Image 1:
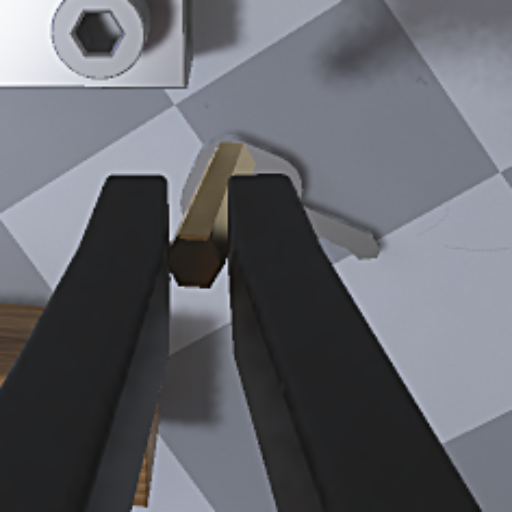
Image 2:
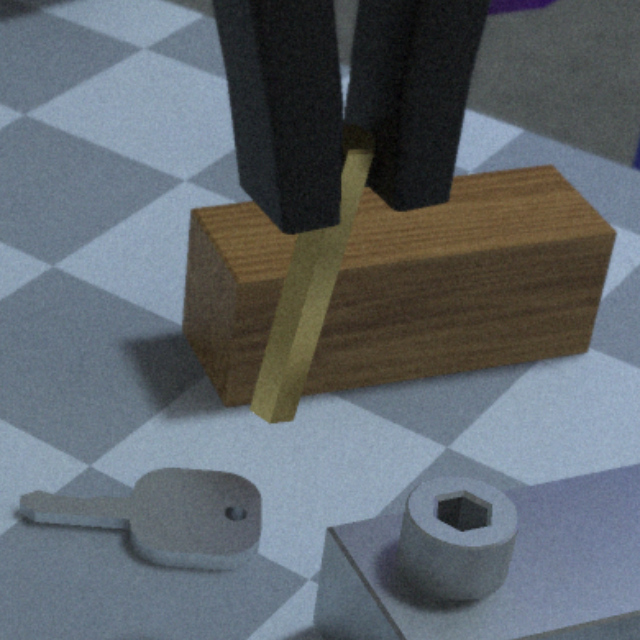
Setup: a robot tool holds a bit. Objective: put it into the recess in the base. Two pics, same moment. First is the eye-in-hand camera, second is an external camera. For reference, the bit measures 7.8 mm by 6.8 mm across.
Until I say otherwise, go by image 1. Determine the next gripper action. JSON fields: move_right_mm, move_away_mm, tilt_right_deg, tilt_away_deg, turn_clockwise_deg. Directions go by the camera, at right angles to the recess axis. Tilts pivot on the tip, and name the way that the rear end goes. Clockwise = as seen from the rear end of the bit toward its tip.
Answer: {"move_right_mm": -27.8, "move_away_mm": -13.1, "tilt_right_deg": 6, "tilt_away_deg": 5, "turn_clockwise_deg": 0}
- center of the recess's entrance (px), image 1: (97,33)
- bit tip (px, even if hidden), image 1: (232,161)
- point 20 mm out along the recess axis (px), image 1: (80,66)
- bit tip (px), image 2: (272,409)
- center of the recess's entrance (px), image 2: (462,510)
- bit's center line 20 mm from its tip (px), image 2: (302,307)
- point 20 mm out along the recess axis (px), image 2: (484,403)
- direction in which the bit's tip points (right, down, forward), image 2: [-0.15, 0.71, 0.68]
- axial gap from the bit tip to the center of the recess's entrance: 9.6 mm
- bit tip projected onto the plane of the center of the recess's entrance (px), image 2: (266,459)
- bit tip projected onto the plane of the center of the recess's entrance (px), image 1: (233,141)
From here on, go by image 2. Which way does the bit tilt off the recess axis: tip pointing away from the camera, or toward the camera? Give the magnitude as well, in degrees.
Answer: 3.5 degrees away
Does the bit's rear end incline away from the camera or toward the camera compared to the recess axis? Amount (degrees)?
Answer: 3.5 degrees toward
